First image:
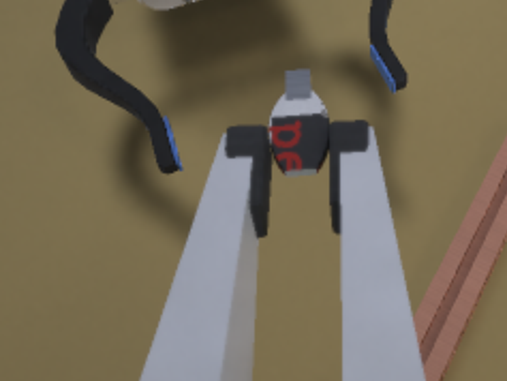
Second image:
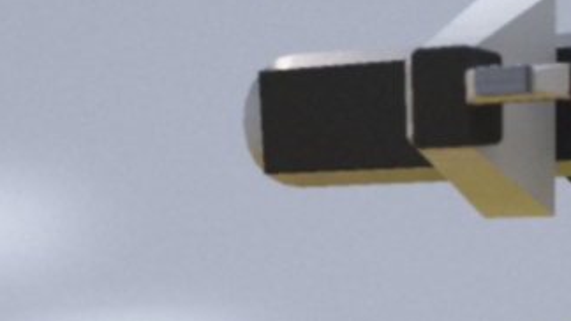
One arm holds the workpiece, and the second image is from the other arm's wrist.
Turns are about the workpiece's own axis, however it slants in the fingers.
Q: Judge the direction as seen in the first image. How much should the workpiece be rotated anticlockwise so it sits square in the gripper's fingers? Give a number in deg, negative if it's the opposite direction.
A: 0
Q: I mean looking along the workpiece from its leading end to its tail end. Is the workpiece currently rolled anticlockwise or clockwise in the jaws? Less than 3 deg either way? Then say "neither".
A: neither
